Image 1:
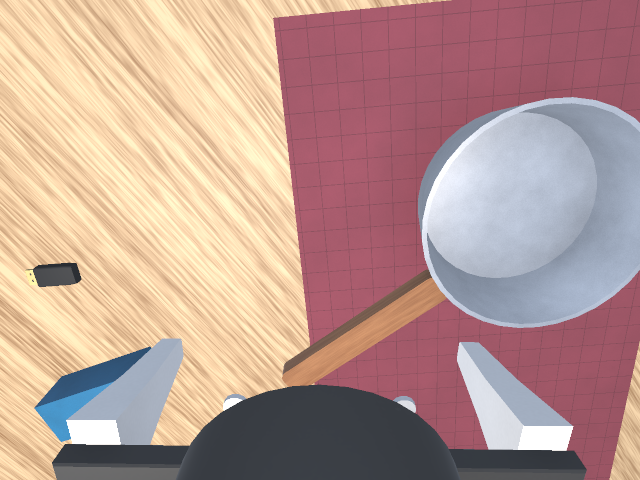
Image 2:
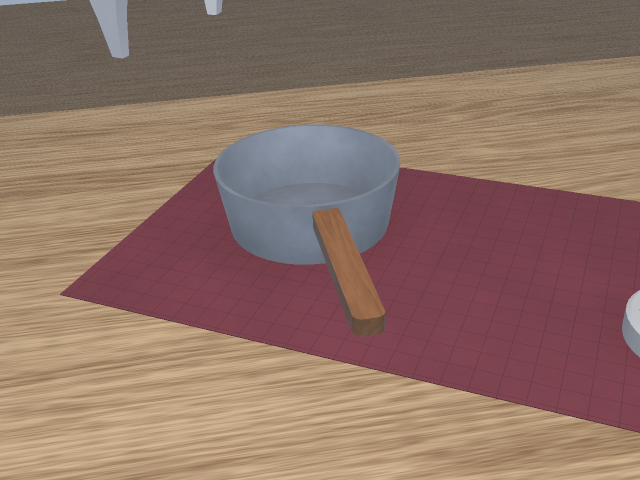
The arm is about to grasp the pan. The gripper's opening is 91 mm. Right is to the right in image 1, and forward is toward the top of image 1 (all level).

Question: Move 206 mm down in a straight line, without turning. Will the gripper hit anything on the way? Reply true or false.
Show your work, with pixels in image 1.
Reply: Path of the gripper's tip: [320, 348] to [321, 190]
Height above the table: 216 mm to 10 mm
Nothing is in the way.
Answer: false
